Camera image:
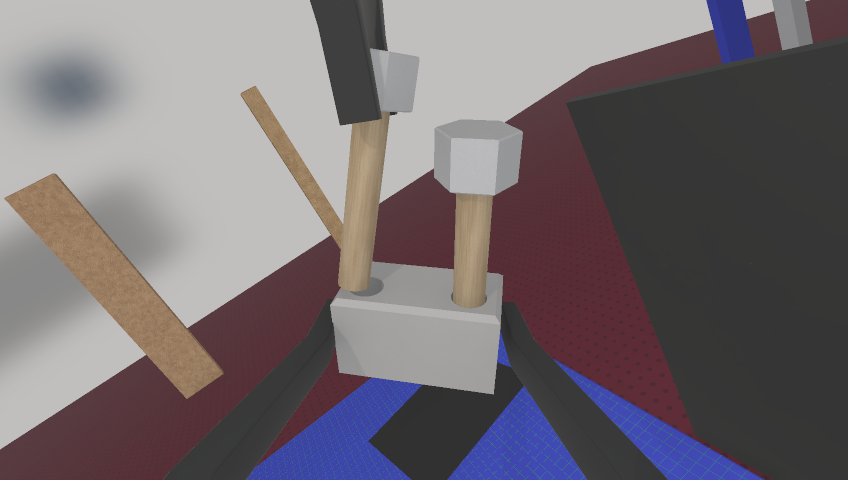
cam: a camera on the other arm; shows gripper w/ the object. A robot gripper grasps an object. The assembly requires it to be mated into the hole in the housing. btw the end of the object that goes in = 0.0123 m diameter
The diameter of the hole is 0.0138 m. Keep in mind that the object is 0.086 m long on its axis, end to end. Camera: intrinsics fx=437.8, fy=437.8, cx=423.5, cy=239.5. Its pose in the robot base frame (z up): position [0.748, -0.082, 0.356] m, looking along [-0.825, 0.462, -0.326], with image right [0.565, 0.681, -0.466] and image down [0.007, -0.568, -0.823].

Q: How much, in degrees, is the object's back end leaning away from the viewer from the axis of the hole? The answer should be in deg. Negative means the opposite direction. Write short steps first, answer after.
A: If it were straight, the object would be seen about 56° from end-on
It's seen about 61° from end-on
Its back end leans 61 - 56 = 5° away from the viewer, so its tip points toward the viewer
=> 5
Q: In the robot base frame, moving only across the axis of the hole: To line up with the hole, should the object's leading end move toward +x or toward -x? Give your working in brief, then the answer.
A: Move to the right ≈ 4.9 mm, along [0.43, 0.79, -0.43]
Move away from the viewer ≈ 0.0 mm, along [-0.82, 0.55, 0.19]
x: 4.9 × 0.43 + 0.0 × -0.82 = 2.1 mm
=> +x
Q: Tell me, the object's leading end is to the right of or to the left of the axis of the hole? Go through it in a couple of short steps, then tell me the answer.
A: Tip at x=353, y=283, hole at x=366, y=286
Gap along the axis ≈ 2.0 mm
Pushed straight in, it lands at x=354, y=287
Its miss has a component of 12.5 px to the left
Scale that way ≈ 2.54 px/mm
Offset = 12.5 / 2.54 = 4.9 mm
=> left
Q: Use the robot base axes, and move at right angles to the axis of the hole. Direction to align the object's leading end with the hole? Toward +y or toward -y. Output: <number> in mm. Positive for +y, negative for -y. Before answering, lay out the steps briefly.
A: Move to the right ≈ 4.9 mm, along [0.43, 0.79, -0.43]
Move away from the viewer ≈ 0.0 mm, along [-0.82, 0.55, 0.19]
y: 4.9 × 0.79 + 0.0 × 0.55 = 3.9 mm
=> 3.9
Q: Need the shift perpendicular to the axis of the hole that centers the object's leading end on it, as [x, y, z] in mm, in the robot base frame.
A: [2.1, 3.9, -2.1]
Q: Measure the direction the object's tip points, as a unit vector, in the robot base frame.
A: [-0.39, -0.45, -0.80]
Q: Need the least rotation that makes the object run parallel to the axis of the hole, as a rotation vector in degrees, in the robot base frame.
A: [10, -2, -4]
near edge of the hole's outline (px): x=367, y=296
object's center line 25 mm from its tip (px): x=359, y=224
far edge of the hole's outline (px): x=365, y=277
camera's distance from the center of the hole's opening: 17.7 cm
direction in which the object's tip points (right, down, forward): [-0.15, 0.92, 0.37]
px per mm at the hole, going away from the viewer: 1.4
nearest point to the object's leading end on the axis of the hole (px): x=366, y=282
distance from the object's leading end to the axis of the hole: 4.9 mm
